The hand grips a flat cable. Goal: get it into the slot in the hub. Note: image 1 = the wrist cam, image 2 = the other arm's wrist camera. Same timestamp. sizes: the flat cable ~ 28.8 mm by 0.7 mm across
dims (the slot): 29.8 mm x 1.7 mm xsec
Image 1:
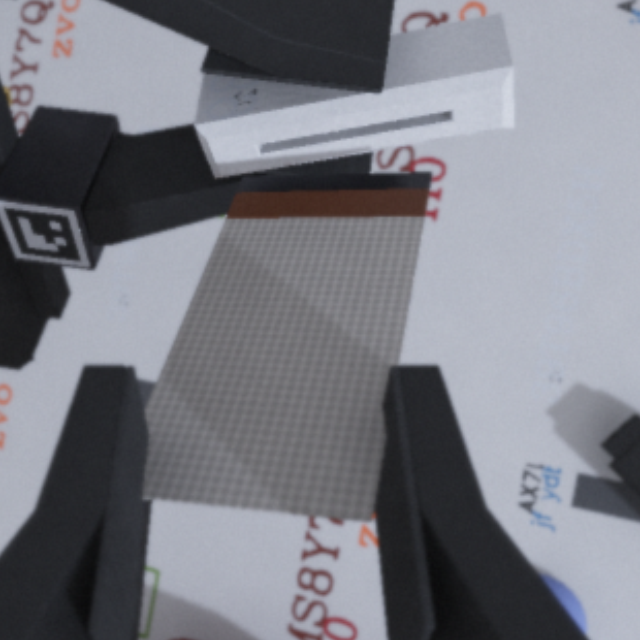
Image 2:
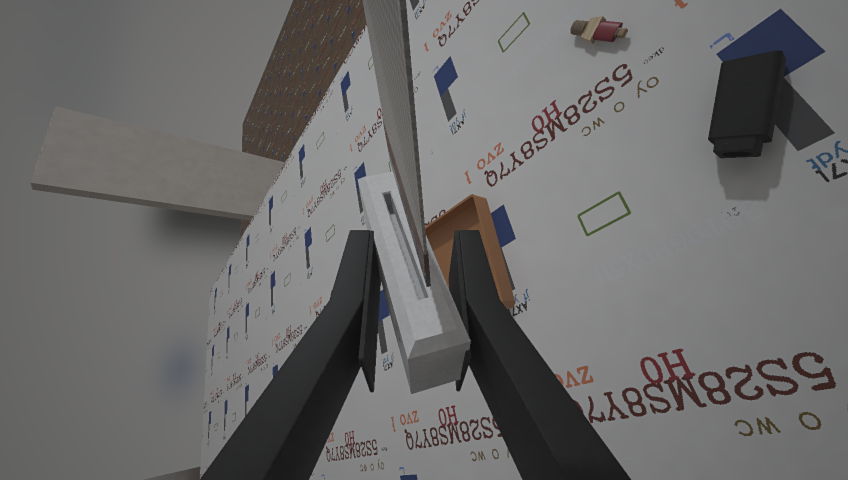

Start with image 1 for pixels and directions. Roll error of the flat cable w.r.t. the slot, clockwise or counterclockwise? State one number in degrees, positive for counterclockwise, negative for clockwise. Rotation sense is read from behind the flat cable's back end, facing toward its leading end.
-2.3
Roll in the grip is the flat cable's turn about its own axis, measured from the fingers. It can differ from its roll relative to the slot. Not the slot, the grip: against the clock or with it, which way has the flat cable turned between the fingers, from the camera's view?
against
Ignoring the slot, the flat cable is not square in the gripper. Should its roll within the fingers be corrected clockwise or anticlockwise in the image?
Clockwise
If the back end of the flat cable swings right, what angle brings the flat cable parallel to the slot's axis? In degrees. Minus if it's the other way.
+10.0
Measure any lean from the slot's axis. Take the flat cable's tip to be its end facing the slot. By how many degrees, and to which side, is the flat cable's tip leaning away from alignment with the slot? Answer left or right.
10.0 degrees, right
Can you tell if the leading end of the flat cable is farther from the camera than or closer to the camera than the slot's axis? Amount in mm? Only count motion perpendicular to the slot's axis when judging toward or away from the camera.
farther, 1.2 mm
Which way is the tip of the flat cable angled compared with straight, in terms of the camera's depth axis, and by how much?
Away from the camera, 3.2°
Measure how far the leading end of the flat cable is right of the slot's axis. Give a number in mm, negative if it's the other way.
-2.6
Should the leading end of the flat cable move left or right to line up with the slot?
right
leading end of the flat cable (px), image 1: [334, 175]
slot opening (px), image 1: [352, 134]
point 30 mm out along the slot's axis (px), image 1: [353, 278]
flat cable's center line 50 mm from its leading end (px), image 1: [250, 454]
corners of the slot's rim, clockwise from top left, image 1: [256, 146], [450, 111], [451, 121], [259, 155]
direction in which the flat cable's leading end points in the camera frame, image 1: [0.22, -0.77, 0.60]
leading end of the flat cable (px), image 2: [407, 216]
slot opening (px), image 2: [402, 238]
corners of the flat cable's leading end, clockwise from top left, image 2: [390, 163], [393, 162], [430, 283], [425, 284]
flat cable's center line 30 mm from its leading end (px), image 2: [384, 55]
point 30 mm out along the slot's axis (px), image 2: [391, 91]
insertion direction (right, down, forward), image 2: [0.02, 0.70, 0.72]
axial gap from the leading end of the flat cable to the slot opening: 8.1 mm
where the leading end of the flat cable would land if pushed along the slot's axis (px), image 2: [409, 247]
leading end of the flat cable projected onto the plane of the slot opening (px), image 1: [335, 141]
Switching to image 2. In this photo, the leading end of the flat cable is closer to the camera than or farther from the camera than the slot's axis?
closer
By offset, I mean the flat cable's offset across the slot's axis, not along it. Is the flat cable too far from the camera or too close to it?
Too close to the camera, by 2.5 mm.
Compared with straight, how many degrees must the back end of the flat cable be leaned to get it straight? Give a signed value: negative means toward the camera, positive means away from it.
+10.1°
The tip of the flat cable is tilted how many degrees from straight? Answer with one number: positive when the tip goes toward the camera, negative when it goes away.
-10.1°
